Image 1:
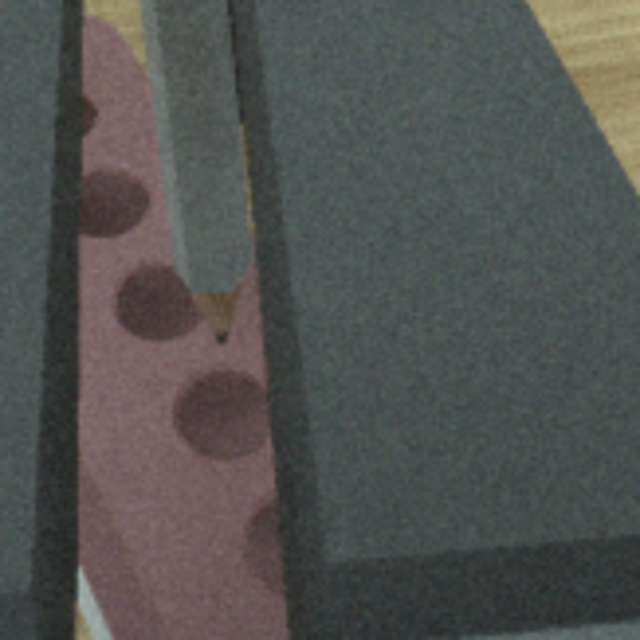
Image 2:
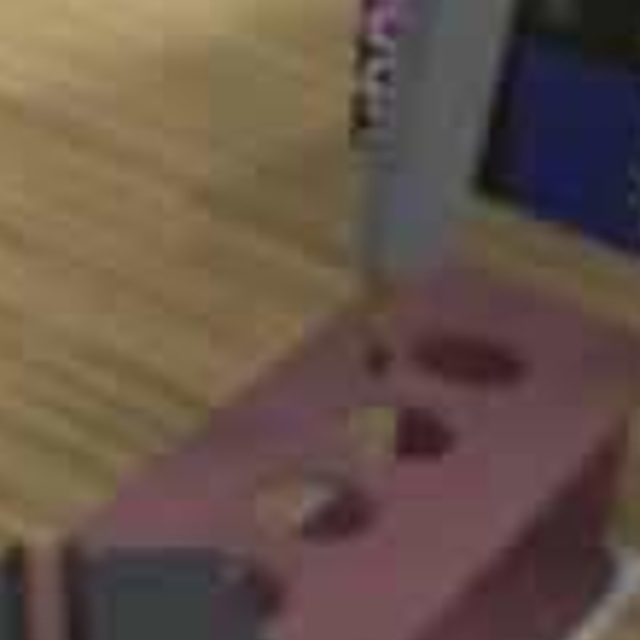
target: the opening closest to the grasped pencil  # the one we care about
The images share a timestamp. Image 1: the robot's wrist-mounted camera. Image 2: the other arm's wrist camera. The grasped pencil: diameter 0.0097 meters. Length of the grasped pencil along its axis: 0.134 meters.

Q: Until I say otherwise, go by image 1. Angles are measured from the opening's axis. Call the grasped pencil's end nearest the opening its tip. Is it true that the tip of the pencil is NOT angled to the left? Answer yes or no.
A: yes
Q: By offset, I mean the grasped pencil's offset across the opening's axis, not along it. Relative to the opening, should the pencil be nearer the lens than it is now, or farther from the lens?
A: Nearer
